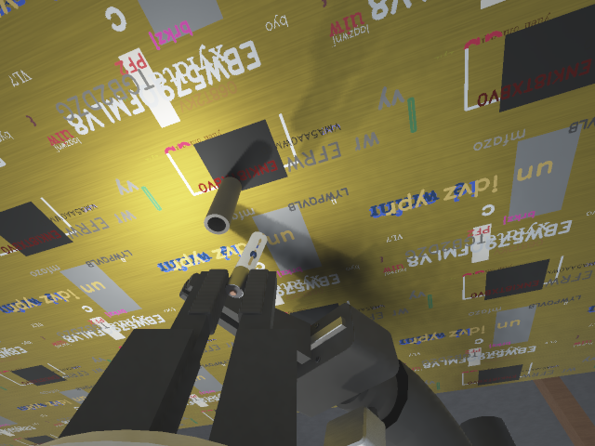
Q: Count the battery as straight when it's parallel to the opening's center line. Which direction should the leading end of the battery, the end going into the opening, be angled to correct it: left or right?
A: left
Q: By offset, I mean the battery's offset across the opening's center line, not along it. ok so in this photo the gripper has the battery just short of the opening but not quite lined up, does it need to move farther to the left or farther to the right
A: farther to the left
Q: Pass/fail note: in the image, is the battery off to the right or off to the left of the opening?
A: Off to the right
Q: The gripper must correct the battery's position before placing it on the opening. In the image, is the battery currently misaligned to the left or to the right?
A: To the right
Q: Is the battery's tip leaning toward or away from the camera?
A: It's leaning toward the camera.
